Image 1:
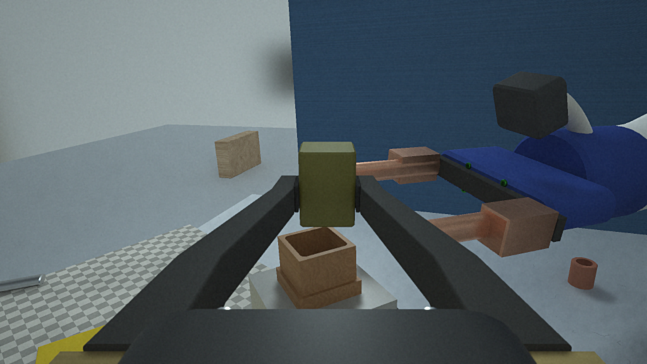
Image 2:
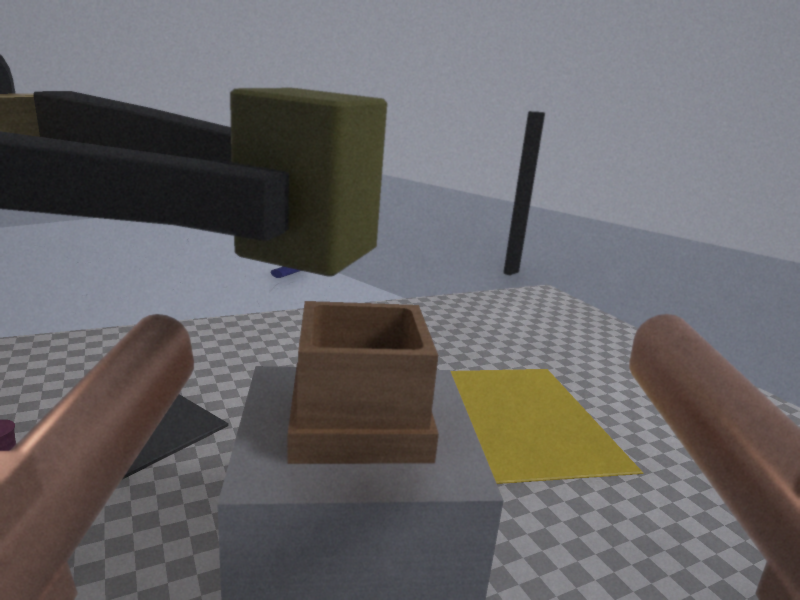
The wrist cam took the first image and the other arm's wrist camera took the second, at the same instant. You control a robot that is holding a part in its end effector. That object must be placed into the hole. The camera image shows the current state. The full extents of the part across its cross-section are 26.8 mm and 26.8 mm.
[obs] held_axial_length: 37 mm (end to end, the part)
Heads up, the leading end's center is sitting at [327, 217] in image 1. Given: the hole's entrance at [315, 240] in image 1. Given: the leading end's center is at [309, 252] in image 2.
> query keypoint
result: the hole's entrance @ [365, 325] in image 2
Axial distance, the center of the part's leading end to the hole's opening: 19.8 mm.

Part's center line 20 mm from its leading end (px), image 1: [327, 180]
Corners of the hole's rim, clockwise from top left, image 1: [283, 236], [326, 226], [349, 244], [302, 257]
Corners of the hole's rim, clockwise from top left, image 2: [314, 304], [410, 308], [425, 350], [310, 347]
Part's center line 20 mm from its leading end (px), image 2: [311, 171]
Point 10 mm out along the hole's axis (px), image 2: [367, 290]
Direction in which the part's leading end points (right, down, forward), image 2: [-0.09, 0.92, 0.39]
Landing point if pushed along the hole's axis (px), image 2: [307, 325]
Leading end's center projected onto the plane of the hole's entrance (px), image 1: [328, 251]
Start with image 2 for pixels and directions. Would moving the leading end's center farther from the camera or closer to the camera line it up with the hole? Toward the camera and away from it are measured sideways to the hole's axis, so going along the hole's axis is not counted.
Farther
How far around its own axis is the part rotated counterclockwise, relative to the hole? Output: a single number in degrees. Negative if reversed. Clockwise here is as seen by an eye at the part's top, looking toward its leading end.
-26
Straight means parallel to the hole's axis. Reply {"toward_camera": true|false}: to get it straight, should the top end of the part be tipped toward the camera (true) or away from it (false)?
{"toward_camera": false}
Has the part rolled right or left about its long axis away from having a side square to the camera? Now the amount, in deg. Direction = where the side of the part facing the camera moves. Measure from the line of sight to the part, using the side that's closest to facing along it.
28 degrees left
